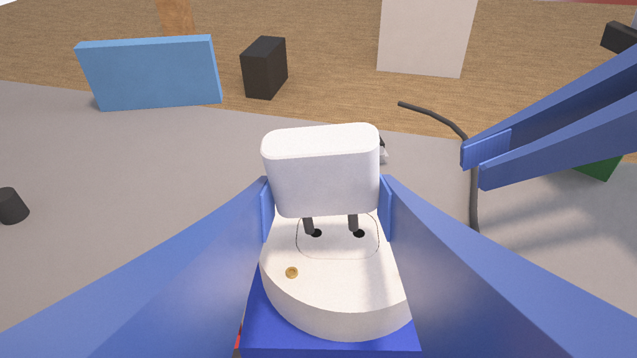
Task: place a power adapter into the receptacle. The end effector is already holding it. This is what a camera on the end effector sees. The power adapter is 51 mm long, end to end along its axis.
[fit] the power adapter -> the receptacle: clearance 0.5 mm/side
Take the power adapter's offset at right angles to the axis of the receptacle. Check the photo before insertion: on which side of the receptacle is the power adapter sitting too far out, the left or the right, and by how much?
The left, 2.5 mm
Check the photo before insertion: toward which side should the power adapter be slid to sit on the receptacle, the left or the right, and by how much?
The right, 2.5 mm
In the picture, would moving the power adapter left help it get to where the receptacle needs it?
No
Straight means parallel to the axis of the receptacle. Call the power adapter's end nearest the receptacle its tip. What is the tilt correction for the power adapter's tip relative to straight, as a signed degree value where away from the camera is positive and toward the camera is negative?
-5°
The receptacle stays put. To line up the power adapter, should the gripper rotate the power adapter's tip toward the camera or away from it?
Rotate the tip 5° toward the camera.
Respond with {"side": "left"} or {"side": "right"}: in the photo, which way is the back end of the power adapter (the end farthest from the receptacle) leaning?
{"side": "left"}
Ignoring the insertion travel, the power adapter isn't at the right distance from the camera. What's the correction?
Move it farther from the camera.
